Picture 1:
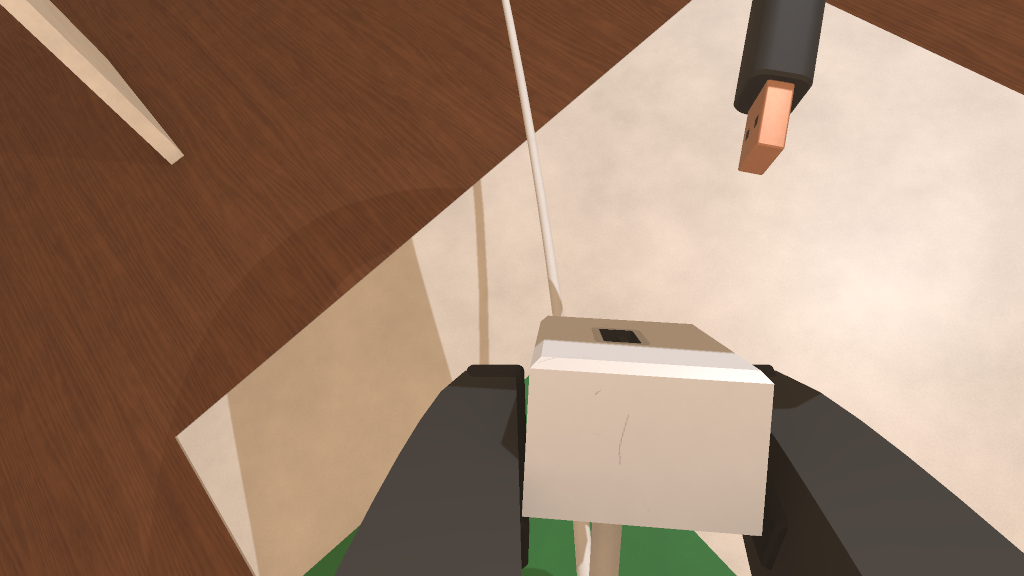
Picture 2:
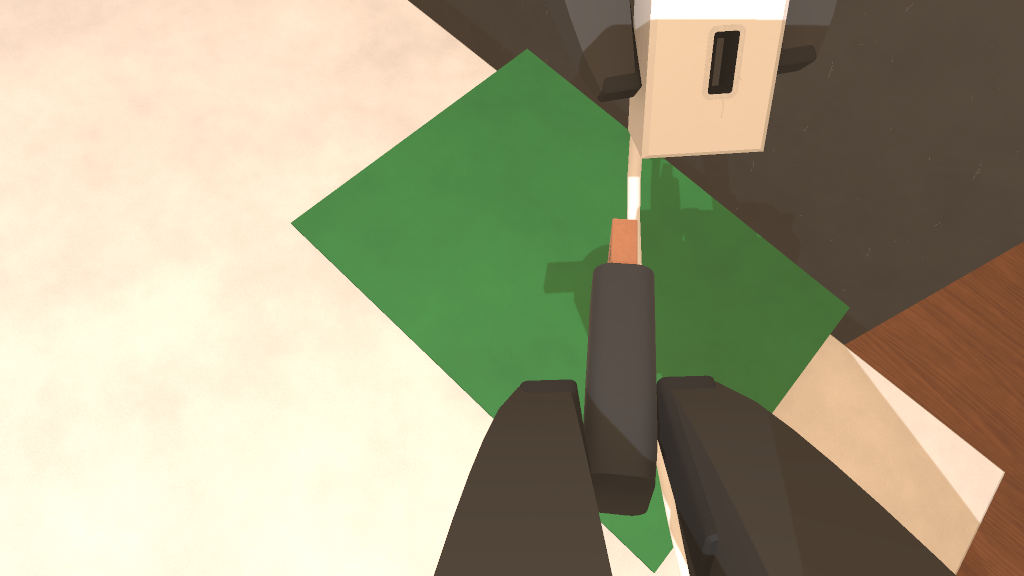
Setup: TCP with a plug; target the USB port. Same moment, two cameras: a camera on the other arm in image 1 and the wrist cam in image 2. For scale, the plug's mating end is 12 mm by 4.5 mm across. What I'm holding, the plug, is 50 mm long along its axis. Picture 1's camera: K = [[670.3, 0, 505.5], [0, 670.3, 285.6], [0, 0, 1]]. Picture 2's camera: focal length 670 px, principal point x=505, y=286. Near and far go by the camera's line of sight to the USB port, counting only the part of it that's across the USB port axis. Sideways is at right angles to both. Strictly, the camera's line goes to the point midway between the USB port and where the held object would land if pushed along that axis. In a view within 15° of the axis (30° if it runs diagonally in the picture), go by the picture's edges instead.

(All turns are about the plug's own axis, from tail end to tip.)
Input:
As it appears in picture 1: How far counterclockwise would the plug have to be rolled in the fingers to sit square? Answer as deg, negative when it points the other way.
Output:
+2
